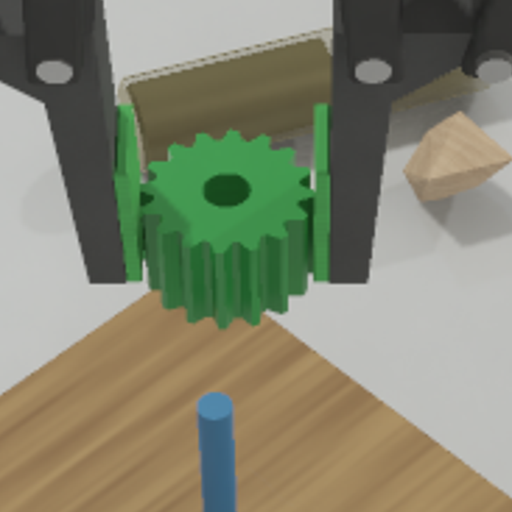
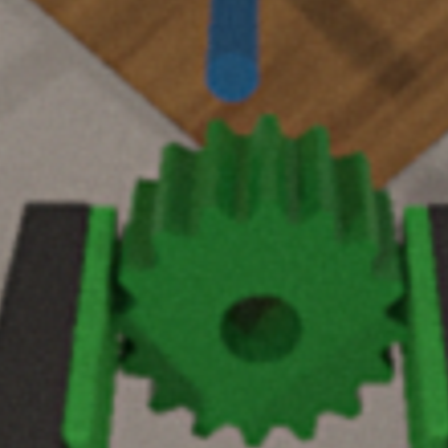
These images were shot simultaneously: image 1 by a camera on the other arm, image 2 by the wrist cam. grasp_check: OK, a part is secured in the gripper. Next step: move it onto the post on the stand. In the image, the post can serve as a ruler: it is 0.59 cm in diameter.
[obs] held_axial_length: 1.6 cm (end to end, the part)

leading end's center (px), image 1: [229, 267]
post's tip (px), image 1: [214, 405]
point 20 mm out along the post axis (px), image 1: [210, 321]
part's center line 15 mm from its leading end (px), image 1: [226, 193]
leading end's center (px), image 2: [261, 234]
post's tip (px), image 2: [231, 78]
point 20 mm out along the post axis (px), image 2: [228, 163]
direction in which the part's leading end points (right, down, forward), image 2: [-0.10, -0.49, 0.86]
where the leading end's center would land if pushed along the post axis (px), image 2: [261, 84]
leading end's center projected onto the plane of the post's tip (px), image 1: [234, 409]
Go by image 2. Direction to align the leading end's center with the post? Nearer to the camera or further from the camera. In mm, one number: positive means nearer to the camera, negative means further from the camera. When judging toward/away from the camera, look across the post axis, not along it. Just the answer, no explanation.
0.6
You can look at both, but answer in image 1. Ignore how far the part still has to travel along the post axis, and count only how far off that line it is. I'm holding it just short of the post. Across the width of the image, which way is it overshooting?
To the right.
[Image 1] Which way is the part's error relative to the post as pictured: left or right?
Right
